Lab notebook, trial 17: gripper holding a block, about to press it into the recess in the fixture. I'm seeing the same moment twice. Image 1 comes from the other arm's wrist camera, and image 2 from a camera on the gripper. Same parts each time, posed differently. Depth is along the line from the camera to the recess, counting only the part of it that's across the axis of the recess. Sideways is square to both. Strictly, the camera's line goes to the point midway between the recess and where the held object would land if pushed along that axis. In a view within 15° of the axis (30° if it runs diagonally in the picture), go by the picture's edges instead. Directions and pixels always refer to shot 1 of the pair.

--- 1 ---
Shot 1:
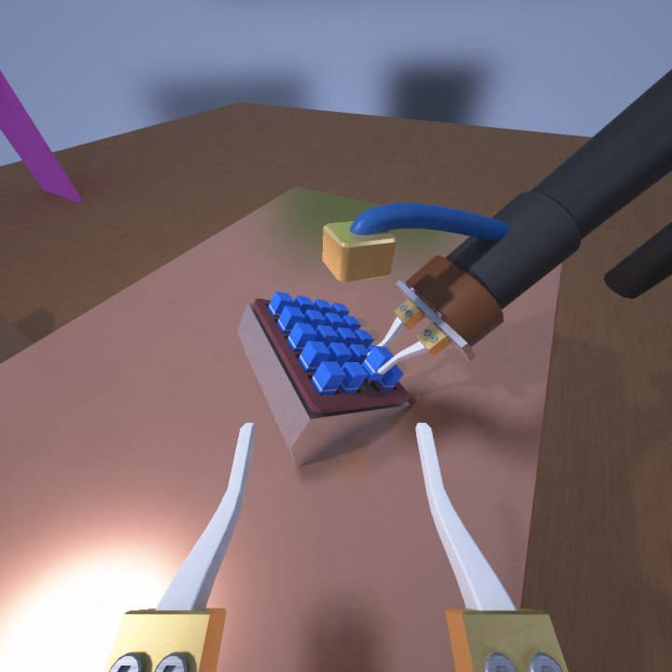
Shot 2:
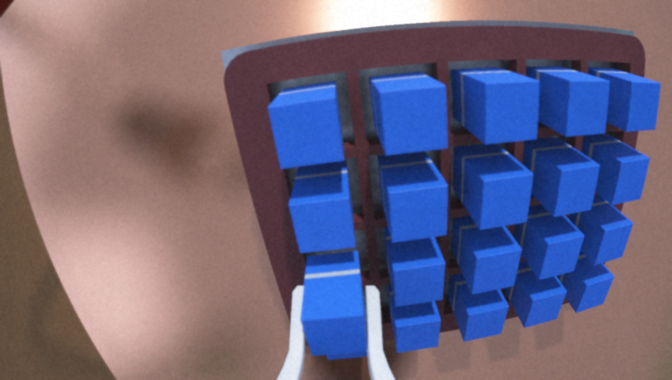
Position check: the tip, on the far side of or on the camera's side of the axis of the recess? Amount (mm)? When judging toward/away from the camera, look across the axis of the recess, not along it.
3 mm to the camera's side
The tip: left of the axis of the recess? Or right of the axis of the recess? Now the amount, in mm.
2 mm left
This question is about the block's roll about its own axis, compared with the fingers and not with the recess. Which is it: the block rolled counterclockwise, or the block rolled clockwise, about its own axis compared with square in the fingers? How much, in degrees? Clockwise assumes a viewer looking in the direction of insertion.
7.8° counterclockwise
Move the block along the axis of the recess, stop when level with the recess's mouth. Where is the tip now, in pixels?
(363, 382)
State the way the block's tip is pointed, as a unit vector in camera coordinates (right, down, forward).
[-0.46, 0.77, 0.44]
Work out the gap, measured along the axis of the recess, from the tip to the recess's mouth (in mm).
10

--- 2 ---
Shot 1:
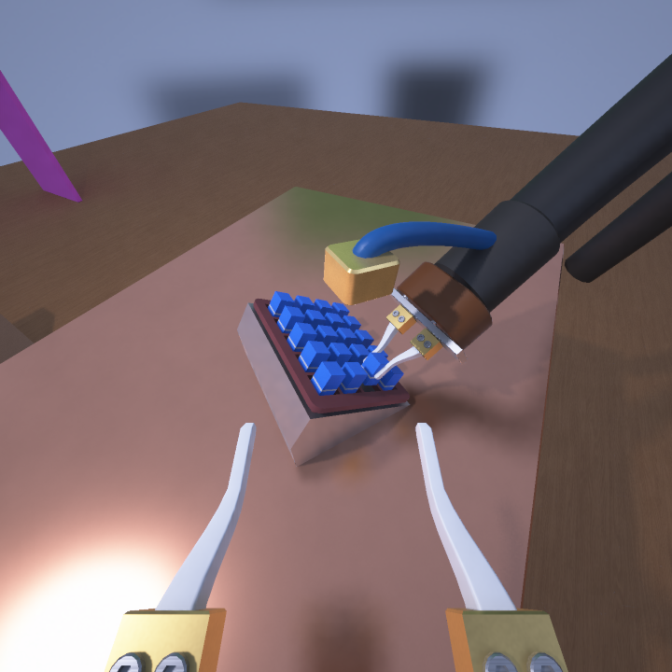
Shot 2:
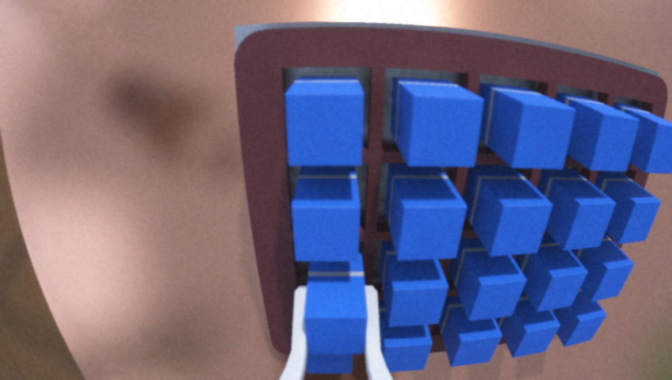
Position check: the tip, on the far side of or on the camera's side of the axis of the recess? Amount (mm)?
1 mm to the far side
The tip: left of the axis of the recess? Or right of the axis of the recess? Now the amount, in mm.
2 mm left
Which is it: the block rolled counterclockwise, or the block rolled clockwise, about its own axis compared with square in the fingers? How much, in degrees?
0.0°
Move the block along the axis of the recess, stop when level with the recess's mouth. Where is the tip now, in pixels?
(364, 380)
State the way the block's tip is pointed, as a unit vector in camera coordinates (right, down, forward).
[-0.46, 0.77, 0.44]
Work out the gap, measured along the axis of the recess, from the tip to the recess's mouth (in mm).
2

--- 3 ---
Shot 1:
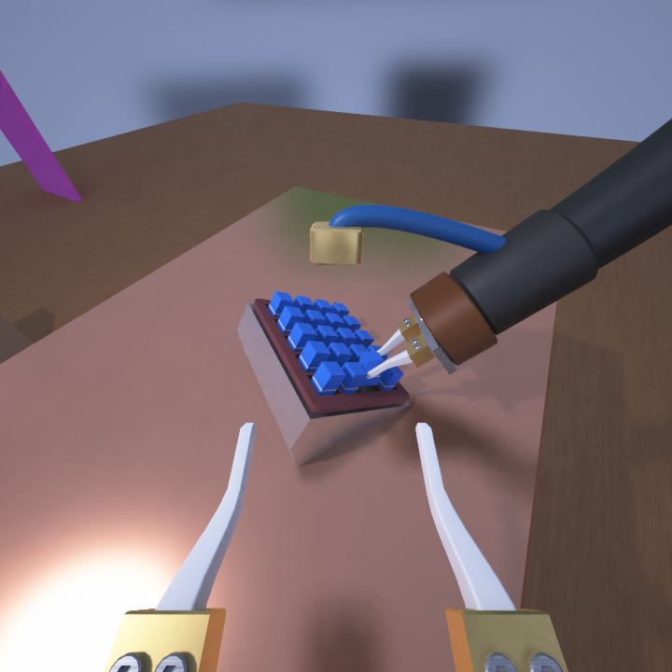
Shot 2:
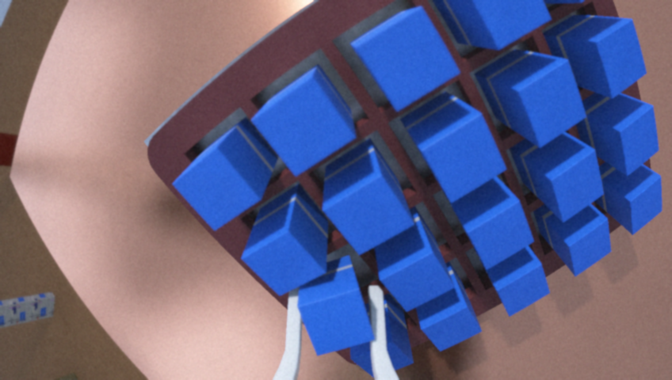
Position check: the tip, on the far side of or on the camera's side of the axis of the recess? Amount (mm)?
3 mm to the camera's side
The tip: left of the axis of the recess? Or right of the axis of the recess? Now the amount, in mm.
1 mm left
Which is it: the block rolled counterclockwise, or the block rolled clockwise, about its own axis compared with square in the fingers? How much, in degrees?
17.2° counterclockwise
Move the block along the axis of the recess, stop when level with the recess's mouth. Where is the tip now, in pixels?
(364, 383)
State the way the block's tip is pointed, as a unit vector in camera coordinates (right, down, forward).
[-0.14, 0.89, 0.44]
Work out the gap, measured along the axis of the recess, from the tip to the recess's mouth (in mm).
3

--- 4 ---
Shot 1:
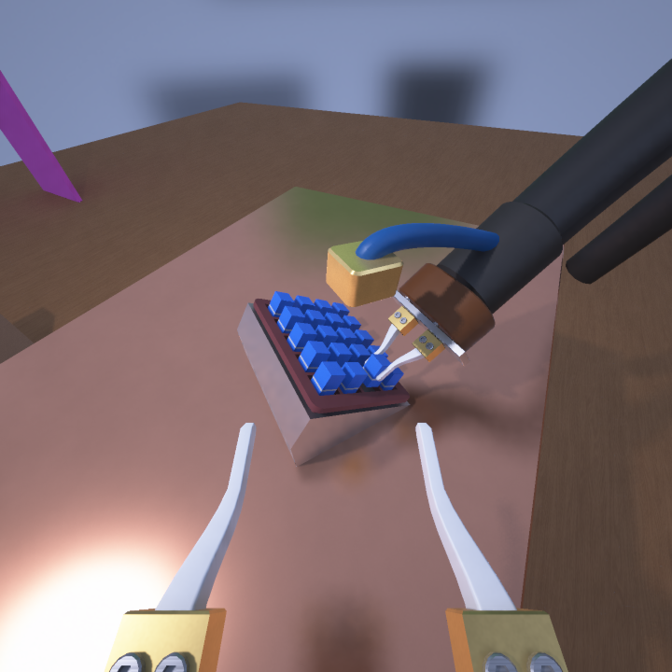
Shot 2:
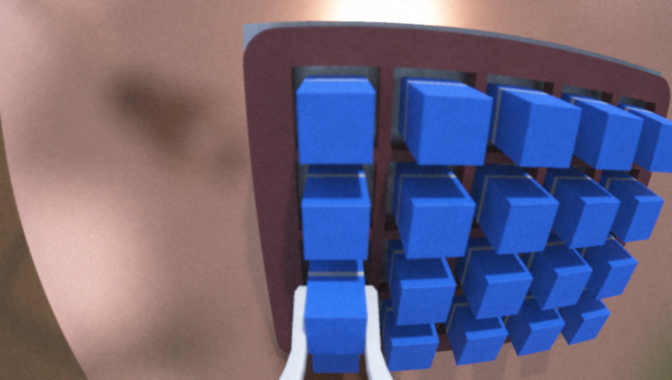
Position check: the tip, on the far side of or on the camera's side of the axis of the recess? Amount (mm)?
0 mm
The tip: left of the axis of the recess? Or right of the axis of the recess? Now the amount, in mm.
0 mm
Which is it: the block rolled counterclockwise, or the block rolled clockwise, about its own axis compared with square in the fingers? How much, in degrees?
0.0°
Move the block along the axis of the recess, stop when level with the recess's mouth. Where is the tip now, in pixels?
(366, 382)
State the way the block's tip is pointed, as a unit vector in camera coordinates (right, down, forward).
[-0.46, 0.77, 0.44]
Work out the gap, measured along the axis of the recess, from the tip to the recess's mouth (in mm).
2

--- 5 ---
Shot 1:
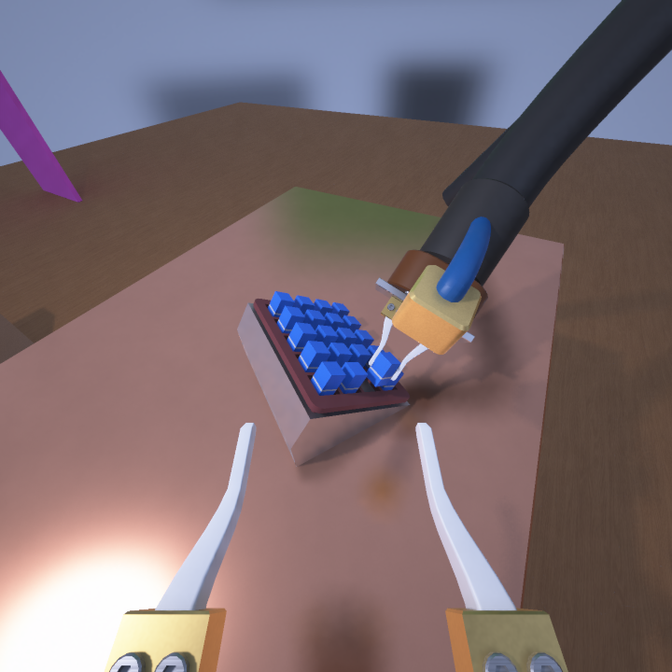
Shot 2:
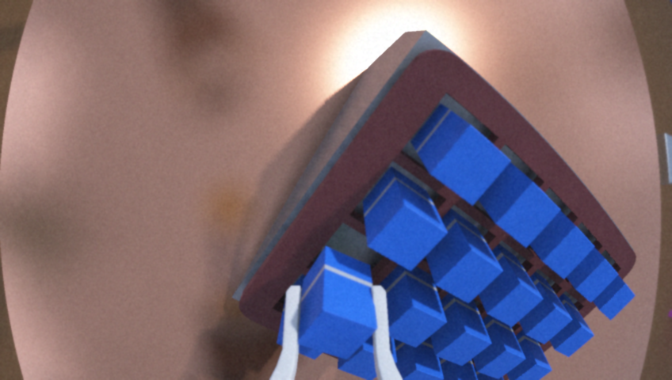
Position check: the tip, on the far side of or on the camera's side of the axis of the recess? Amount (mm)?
2 mm to the camera's side
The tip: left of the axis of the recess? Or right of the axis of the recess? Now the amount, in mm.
5 mm right
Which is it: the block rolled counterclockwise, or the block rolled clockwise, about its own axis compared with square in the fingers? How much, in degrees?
28.7° clockwise
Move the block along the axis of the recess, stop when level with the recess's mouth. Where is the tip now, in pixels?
(370, 386)
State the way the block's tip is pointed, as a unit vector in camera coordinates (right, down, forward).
[-0.45, 0.79, 0.42]
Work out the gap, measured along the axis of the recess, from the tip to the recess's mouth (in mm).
8

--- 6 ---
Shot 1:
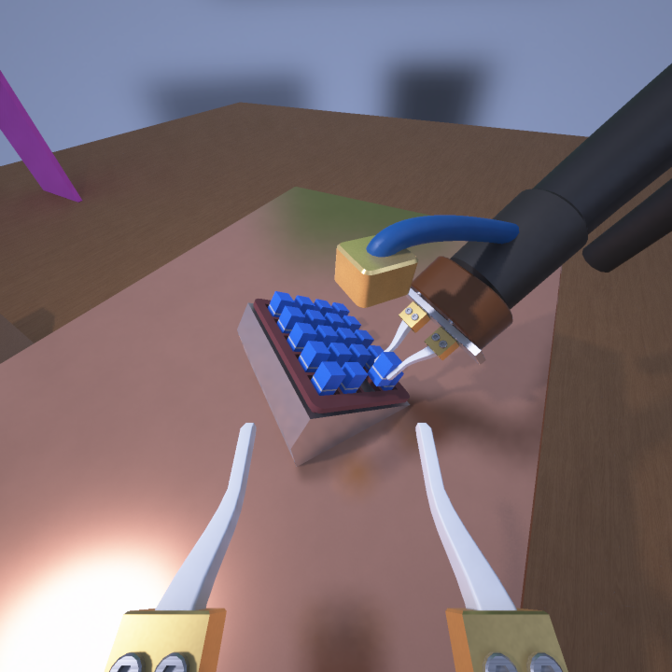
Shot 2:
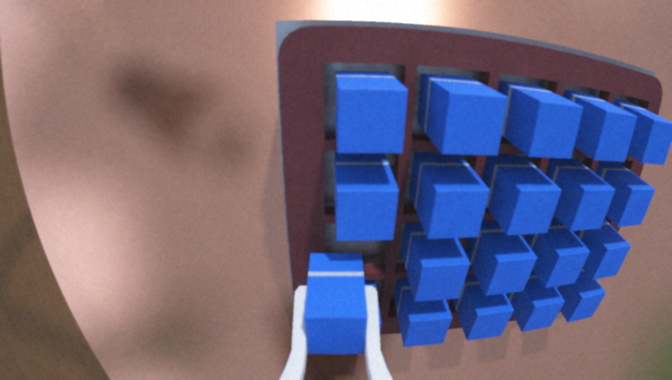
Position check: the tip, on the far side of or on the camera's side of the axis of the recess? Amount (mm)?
4 mm to the camera's side
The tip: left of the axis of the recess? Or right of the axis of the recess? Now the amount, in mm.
6 mm right
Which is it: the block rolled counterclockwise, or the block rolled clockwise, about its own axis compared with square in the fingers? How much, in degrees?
0.0°
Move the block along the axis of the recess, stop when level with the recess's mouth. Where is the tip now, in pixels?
(370, 388)
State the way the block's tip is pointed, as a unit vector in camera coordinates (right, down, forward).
[-0.45, 0.76, 0.48]
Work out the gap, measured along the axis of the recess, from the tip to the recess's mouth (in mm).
11
